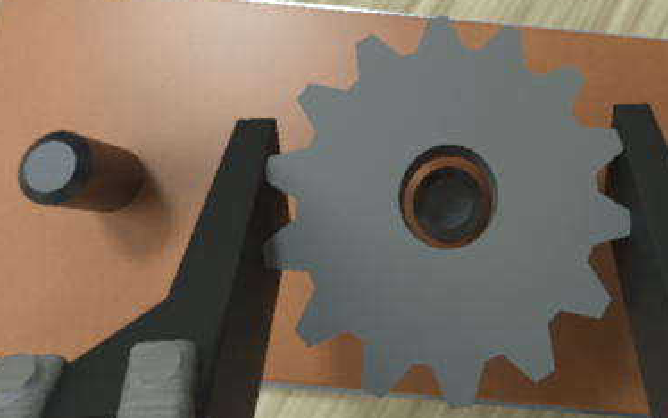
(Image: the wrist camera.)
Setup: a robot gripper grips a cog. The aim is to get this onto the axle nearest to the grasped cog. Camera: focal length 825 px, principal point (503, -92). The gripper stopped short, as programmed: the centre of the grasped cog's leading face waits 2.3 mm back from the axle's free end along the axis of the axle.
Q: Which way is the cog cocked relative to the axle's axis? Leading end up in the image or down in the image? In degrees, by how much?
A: 0 degrees
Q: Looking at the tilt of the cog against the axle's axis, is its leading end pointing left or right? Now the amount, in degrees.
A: 0 degrees
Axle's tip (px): (447, 202)
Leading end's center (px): (448, 202)
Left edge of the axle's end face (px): (423, 202)
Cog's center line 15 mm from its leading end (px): (448, 196)
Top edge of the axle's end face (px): (448, 177)
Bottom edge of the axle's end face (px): (447, 228)
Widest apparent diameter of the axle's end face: 51 px
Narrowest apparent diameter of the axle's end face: 48 px
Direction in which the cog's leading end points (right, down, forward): [-0.06, 0.38, 0.92]
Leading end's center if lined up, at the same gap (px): (447, 202)
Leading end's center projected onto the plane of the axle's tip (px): (448, 203)
